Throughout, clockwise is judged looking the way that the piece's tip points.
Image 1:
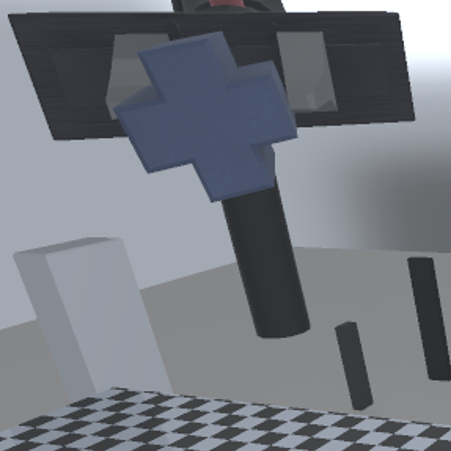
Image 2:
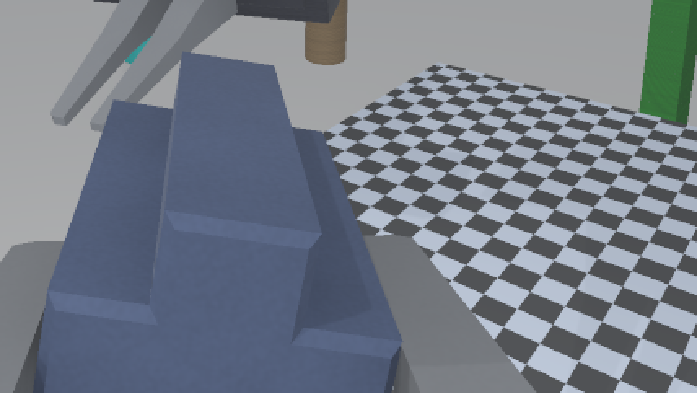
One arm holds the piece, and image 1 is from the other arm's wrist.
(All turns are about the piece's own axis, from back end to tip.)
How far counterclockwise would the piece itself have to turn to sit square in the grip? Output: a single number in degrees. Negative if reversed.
10
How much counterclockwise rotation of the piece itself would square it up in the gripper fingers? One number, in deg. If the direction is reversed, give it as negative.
10
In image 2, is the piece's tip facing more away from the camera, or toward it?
Away
